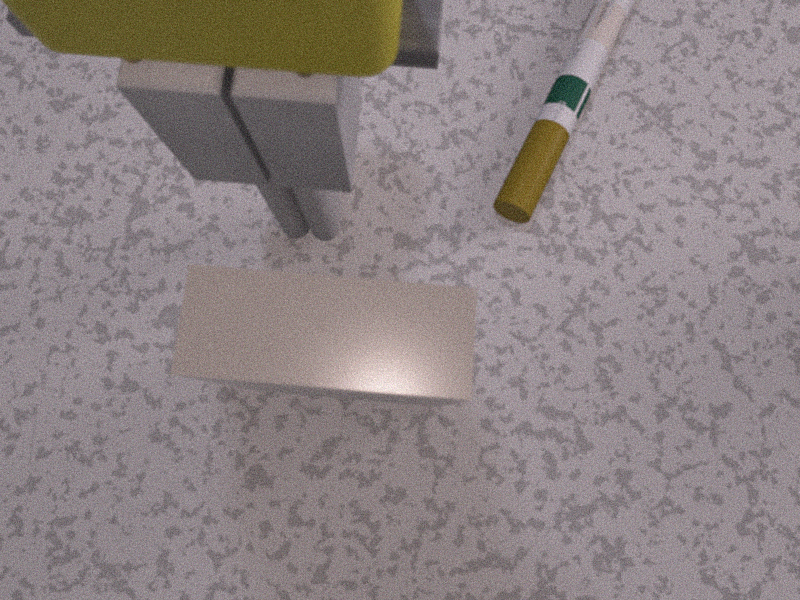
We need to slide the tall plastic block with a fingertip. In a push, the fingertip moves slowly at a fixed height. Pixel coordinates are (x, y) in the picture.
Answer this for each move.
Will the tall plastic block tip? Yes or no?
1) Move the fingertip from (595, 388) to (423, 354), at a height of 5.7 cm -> No
